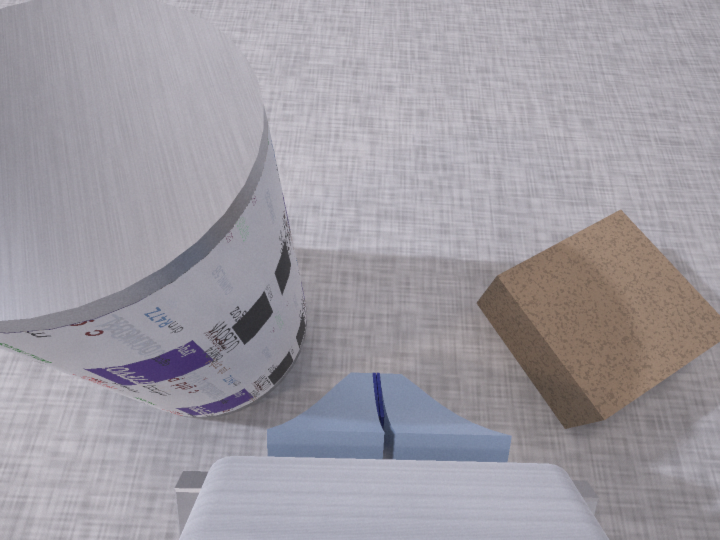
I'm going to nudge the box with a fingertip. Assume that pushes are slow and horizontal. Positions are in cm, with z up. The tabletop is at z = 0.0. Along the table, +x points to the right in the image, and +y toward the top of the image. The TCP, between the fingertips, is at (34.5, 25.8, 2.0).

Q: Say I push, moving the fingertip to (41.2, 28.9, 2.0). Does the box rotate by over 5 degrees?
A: Yes

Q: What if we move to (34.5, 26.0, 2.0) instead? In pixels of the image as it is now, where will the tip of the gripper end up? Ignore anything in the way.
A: (375, 383)
